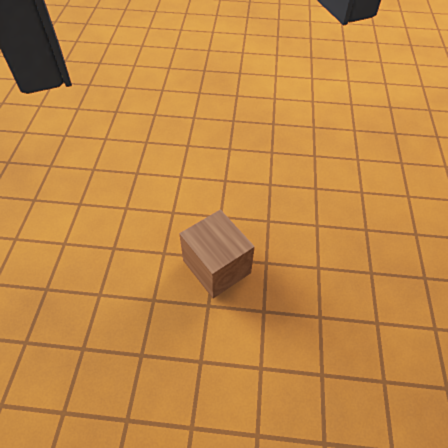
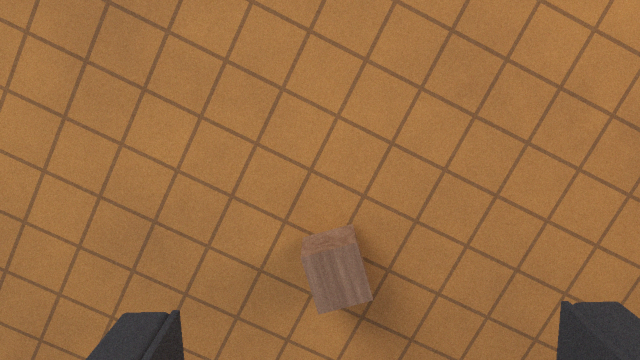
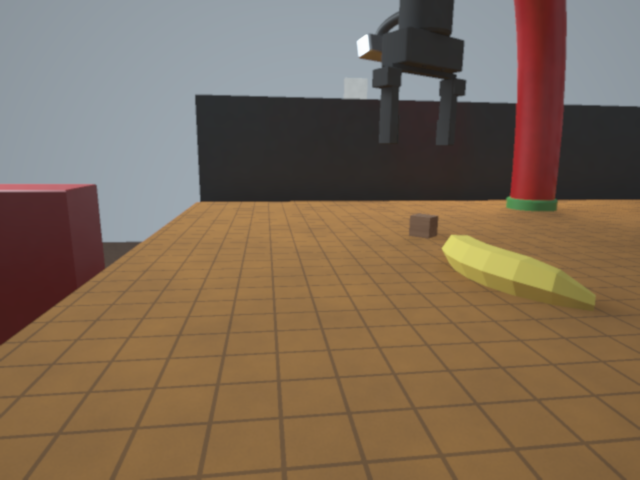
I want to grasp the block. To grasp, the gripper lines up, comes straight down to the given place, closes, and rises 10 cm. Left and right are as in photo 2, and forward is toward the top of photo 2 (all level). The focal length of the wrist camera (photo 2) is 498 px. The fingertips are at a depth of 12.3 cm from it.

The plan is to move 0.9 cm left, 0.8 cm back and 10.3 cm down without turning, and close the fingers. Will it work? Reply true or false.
true

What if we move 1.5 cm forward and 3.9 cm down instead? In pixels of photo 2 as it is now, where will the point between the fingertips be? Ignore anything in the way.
(359, 234)

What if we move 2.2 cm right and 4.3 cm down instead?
(422, 273)
